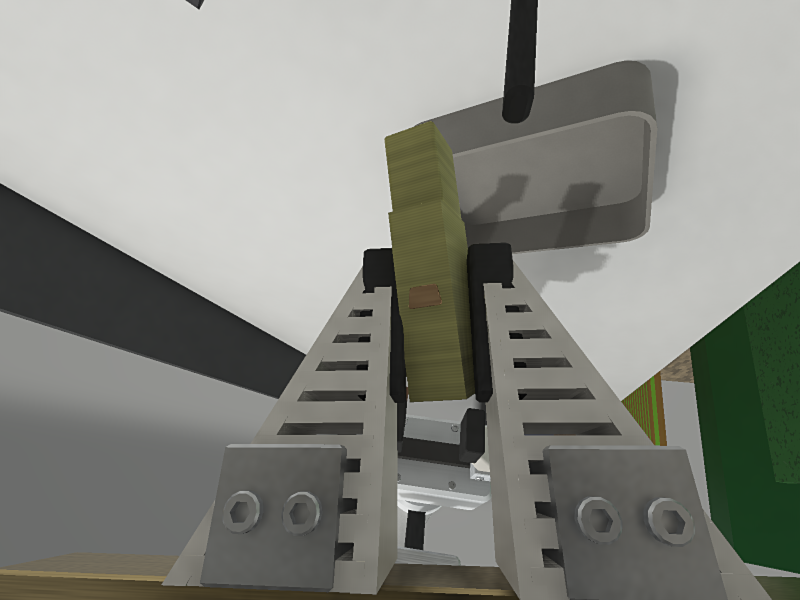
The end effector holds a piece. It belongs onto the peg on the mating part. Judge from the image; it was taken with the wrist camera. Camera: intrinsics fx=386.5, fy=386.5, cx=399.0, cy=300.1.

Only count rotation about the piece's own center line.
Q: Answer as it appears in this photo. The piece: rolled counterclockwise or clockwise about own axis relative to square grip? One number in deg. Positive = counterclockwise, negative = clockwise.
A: 18
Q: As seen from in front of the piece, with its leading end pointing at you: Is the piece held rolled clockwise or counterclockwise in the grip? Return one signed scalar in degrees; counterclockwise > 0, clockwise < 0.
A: -18
